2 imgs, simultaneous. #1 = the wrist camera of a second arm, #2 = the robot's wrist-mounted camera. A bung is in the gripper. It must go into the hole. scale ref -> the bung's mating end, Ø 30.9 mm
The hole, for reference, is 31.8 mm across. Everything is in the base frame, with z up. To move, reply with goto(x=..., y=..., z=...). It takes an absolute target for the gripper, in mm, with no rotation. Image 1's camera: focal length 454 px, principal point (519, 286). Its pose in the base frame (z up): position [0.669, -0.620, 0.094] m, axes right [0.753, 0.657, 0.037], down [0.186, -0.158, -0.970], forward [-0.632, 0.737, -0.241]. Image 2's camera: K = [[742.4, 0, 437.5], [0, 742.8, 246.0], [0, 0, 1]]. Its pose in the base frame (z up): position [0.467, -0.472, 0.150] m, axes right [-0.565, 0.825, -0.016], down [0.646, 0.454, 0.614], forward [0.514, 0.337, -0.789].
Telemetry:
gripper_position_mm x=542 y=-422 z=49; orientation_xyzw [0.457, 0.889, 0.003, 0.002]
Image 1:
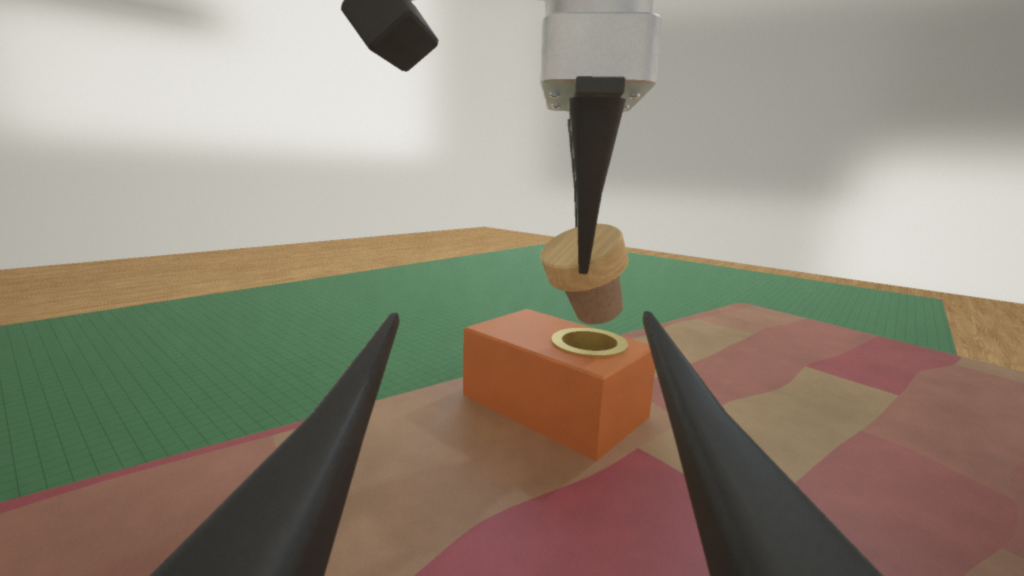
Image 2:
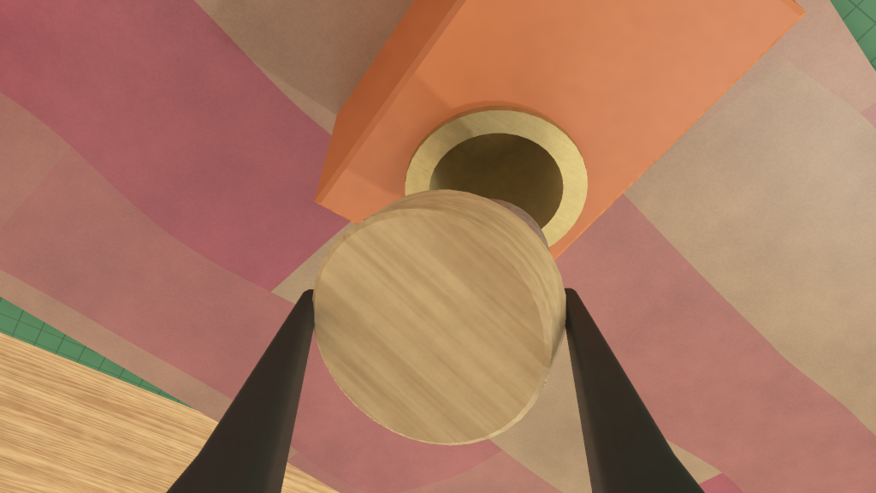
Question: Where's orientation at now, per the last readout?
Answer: [0.457, 0.889, 0.003, 0.002]

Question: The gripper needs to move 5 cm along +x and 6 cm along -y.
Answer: goto(x=592, y=-482, z=49)
